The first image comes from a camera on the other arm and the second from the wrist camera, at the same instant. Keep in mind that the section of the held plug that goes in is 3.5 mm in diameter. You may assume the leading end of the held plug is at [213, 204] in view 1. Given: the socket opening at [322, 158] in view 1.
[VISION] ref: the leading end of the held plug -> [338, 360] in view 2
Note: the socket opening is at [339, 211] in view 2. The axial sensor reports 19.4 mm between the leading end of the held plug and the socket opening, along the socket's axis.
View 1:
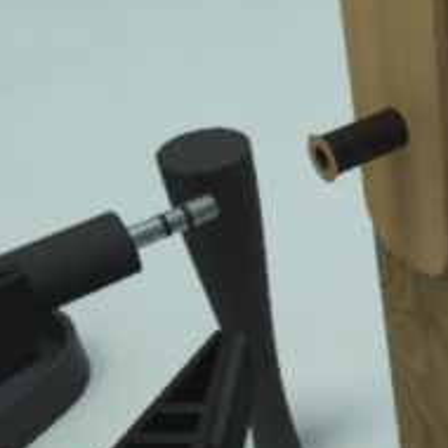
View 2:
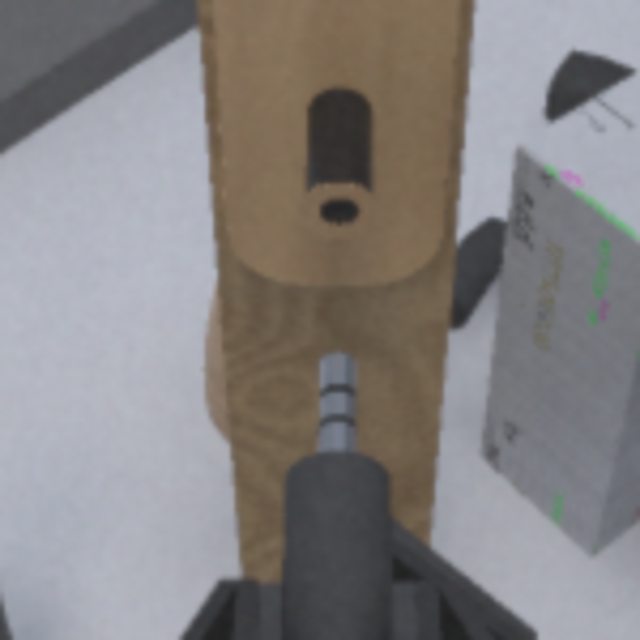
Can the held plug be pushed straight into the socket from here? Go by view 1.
Yes. It's lined up and straight, so push it straight in.
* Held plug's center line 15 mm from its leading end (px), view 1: [118, 244]
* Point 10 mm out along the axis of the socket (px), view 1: [268, 181]
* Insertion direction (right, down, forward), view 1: [0.77, -0.42, 0.49]
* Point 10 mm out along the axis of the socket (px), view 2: [338, 284]
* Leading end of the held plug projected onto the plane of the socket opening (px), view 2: [339, 212]
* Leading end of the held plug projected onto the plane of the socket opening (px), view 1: [322, 158]
